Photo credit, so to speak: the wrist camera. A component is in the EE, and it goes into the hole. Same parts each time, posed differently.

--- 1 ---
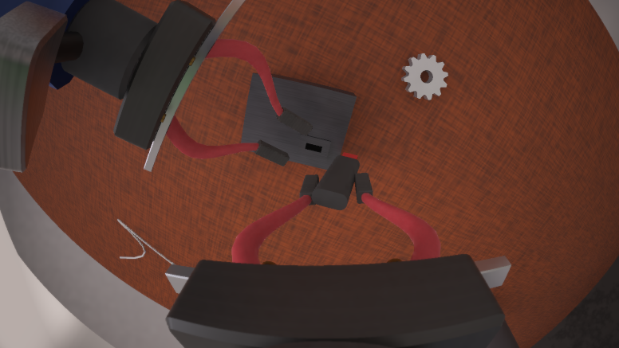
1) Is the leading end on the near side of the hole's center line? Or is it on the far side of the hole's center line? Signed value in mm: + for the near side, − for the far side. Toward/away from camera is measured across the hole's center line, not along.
-4
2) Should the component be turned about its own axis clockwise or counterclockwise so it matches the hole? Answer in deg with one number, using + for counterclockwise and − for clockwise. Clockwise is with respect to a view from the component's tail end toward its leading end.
-4
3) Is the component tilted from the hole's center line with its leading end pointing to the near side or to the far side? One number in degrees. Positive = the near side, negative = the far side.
-2
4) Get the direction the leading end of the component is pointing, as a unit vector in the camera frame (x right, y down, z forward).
[0.15, -0.34, 0.93]

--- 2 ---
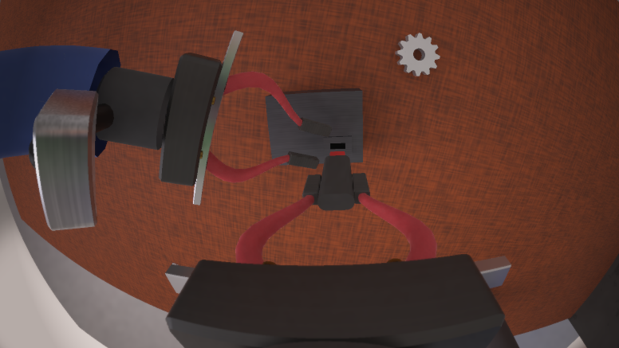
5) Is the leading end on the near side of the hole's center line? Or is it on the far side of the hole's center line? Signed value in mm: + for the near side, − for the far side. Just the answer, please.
0
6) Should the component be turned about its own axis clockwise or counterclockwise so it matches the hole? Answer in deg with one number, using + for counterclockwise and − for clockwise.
0
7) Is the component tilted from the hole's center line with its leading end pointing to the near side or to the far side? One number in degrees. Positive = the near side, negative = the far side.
0
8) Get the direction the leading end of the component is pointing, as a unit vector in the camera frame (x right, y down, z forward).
[-0.02, -0.38, 0.92]

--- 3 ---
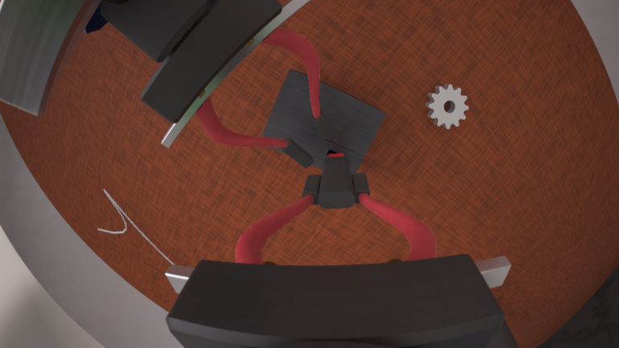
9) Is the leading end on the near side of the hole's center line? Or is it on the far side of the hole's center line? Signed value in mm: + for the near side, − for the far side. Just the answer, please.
0
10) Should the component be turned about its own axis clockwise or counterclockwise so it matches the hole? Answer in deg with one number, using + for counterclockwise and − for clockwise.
-28
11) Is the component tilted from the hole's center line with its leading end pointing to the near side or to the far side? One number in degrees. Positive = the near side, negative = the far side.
0
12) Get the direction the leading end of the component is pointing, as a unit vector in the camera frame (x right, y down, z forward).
[-0.04, -0.35, 0.94]

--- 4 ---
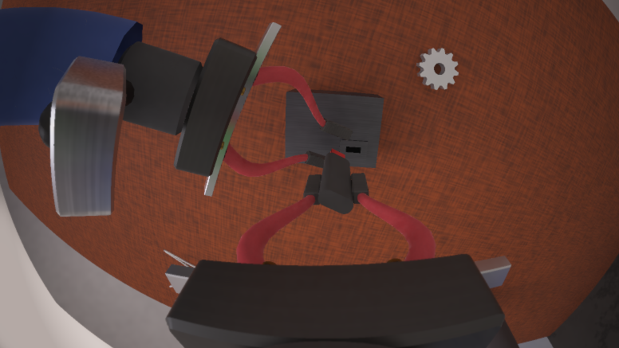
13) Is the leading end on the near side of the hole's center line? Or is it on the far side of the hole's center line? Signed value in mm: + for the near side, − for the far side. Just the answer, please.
4
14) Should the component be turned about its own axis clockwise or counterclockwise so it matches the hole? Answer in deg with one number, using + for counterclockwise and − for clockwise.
24
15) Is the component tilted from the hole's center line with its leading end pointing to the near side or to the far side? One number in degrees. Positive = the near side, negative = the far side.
0
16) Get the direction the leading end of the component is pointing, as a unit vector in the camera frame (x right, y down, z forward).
[-0.02, -0.38, 0.92]

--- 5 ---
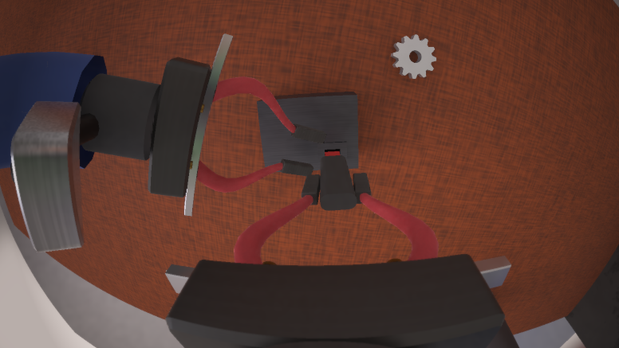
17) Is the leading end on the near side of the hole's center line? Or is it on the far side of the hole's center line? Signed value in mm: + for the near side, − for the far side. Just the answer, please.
3
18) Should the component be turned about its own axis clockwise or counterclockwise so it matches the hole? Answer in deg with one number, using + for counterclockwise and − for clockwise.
0
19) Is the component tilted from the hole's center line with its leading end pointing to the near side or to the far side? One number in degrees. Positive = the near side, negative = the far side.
0
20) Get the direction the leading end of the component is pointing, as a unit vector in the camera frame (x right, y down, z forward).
[-0.10, -0.38, 0.92]

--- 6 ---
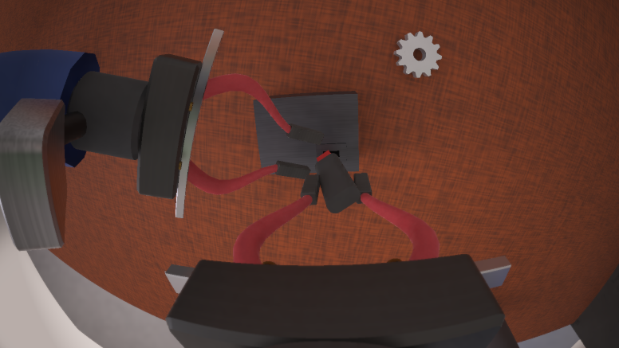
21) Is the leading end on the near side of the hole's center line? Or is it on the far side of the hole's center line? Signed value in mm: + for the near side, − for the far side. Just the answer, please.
-1
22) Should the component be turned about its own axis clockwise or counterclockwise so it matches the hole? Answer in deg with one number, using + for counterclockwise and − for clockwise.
-30
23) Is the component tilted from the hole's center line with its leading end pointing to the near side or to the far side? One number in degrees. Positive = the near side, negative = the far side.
-3
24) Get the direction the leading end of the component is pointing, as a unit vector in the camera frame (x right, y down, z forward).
[-0.22, -0.34, 0.91]

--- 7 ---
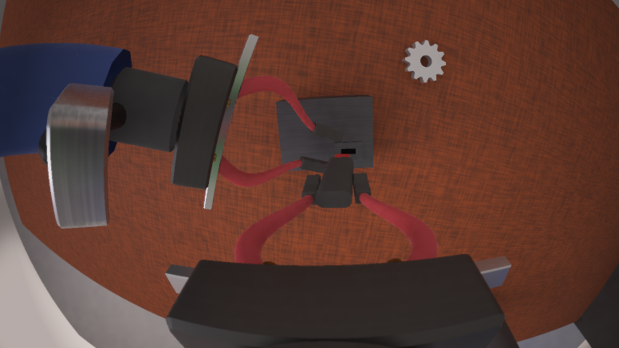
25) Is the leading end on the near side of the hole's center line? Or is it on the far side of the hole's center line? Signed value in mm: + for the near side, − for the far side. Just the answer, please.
2
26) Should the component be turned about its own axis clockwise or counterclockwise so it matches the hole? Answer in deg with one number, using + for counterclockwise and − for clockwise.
0
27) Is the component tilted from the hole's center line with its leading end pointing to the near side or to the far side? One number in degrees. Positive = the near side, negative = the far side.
-1
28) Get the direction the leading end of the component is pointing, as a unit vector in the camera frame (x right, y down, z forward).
[0.04, -0.34, 0.94]

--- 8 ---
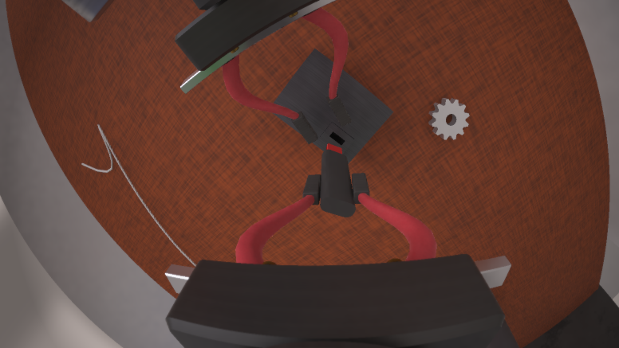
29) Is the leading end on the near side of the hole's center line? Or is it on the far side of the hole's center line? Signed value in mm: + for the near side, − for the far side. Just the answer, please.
-4
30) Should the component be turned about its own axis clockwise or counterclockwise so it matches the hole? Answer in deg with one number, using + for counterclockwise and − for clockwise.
-16
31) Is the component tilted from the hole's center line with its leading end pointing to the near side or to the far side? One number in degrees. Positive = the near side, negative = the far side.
6
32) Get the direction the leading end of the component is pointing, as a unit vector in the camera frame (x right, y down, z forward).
[-0.07, -0.48, 0.88]
